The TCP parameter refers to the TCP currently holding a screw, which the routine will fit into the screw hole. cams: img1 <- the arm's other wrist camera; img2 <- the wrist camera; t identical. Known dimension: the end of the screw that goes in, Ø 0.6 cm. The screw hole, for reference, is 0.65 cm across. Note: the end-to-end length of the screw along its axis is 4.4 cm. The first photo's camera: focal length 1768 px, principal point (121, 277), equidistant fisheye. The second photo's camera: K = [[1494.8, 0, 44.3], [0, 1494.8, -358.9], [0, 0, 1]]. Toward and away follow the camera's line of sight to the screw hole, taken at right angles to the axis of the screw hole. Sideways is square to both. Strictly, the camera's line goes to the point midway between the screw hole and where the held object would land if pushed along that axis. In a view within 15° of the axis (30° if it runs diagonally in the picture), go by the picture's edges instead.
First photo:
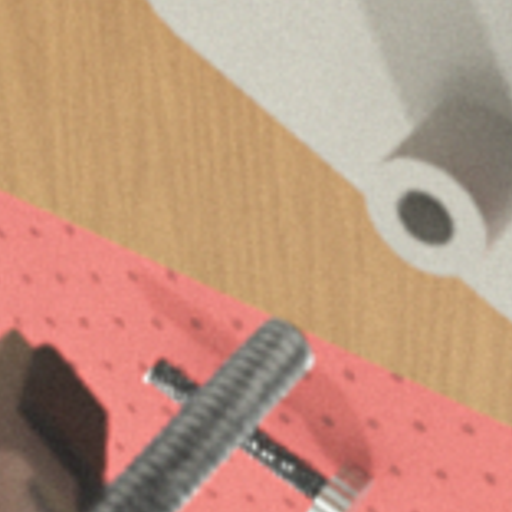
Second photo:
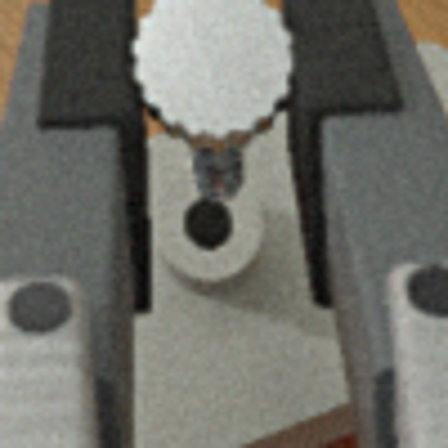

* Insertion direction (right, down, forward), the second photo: [0.11, 0.56, 0.82]
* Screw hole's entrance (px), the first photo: (425, 218)
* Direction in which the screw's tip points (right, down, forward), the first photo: [0.60, -0.57, 0.56]
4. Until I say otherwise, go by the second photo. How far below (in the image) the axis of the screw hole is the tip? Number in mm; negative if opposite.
-0.1
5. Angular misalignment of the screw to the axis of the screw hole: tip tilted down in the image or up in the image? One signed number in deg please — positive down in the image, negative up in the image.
-1
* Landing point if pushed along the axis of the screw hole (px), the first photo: (414, 206)
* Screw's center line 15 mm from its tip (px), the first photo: (188, 450)
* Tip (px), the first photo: (287, 342)
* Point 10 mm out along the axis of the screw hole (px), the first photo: (369, 279)
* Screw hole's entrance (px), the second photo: (208, 223)
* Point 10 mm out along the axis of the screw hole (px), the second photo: (206, 203)
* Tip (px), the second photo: (218, 176)
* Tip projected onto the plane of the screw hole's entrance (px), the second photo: (220, 221)
